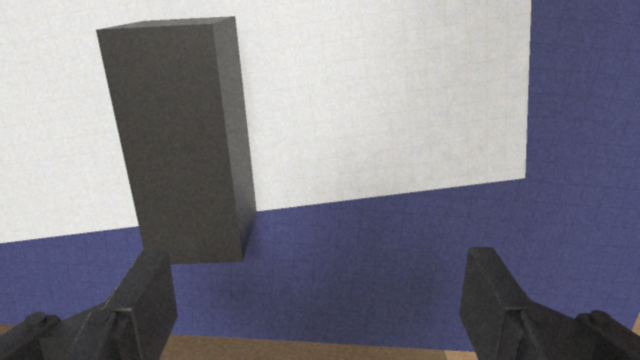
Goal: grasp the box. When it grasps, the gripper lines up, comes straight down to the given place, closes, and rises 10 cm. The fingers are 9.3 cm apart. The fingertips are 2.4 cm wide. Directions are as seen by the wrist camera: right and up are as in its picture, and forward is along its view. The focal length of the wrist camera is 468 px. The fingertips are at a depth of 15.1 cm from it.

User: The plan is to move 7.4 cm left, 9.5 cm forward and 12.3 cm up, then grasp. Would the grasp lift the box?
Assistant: Yes

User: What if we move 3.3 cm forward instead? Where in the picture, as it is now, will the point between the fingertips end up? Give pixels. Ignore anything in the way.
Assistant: [318, 264]

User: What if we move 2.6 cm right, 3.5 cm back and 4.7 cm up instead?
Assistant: [423, 122]

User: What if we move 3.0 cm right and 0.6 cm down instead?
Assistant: [412, 302]

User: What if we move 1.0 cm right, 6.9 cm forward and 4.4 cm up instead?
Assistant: [340, 157]

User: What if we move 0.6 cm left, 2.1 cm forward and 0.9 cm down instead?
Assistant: [302, 296]

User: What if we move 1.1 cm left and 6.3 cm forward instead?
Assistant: [294, 252]

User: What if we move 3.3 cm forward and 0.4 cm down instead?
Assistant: [318, 275]

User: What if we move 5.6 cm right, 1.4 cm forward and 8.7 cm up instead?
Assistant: [477, 28]
